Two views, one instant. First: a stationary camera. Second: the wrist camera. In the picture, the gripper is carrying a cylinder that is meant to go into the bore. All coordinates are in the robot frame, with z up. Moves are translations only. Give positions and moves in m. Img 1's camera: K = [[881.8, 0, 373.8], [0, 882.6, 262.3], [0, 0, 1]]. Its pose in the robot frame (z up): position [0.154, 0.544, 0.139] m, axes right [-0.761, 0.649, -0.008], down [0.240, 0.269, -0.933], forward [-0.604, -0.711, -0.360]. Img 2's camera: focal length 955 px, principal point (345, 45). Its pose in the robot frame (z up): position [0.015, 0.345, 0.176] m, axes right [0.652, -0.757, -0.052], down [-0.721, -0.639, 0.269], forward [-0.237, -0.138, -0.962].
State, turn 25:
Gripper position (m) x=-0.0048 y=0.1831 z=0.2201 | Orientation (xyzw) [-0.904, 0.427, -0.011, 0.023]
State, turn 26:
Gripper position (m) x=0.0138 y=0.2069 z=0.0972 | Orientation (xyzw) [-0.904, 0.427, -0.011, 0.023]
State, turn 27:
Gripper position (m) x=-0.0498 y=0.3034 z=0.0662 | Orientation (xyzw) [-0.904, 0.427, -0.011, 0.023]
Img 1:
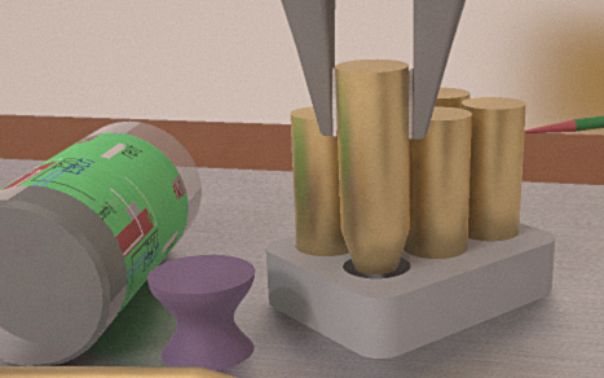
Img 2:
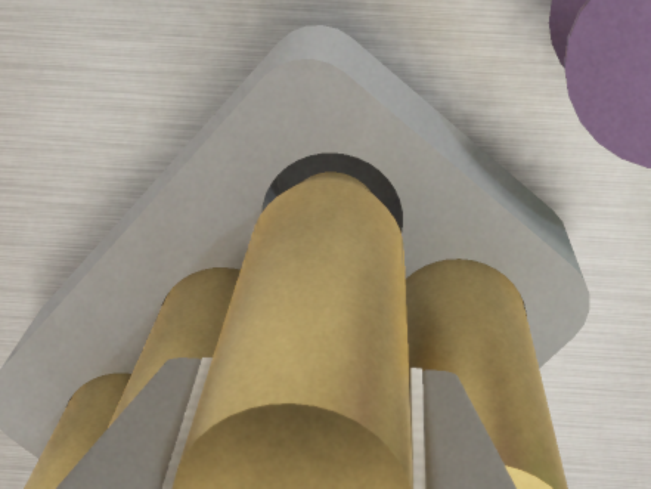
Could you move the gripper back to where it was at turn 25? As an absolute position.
x=-0.0048 y=0.1831 z=0.2201

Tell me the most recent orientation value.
[-0.904, 0.427, -0.011, 0.023]

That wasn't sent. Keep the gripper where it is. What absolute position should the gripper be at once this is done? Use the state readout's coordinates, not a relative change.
x=-0.0498 y=0.3034 z=0.0662
